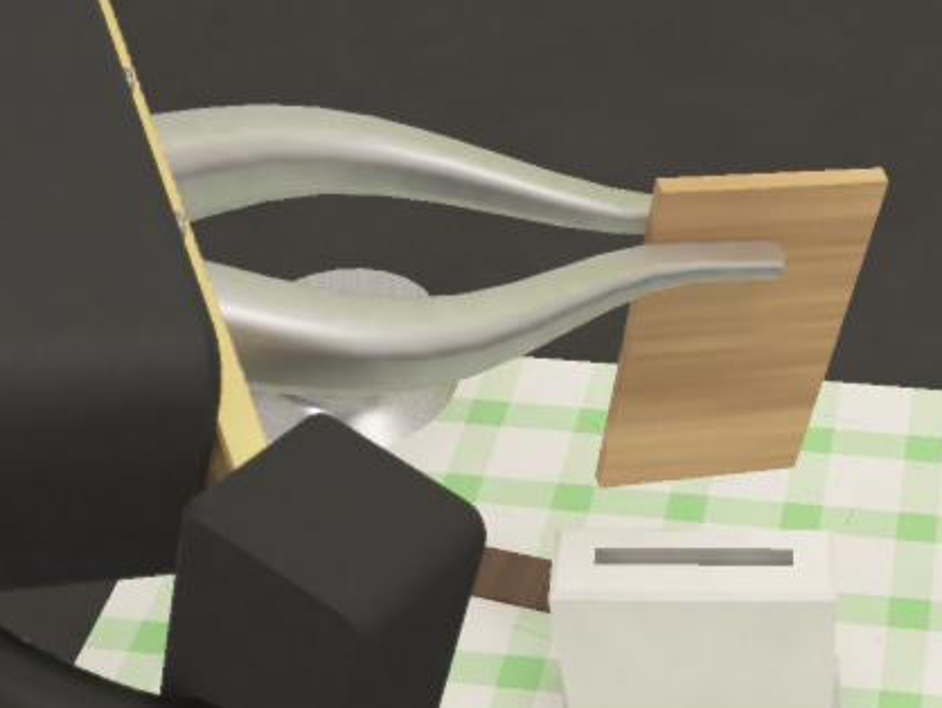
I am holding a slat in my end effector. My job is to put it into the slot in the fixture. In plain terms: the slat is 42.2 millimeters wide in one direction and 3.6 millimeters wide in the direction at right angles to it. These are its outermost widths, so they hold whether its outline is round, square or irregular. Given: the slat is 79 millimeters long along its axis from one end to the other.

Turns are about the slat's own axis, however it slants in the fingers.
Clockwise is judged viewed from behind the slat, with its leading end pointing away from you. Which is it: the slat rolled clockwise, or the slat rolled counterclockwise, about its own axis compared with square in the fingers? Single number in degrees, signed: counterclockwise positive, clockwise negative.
-6.8

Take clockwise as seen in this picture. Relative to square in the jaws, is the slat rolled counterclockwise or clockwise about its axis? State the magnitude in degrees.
6.8° clockwise

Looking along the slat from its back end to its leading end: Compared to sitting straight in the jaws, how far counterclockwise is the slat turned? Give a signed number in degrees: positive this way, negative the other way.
-6.8

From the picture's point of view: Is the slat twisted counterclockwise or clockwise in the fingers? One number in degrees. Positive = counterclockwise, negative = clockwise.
-6.8
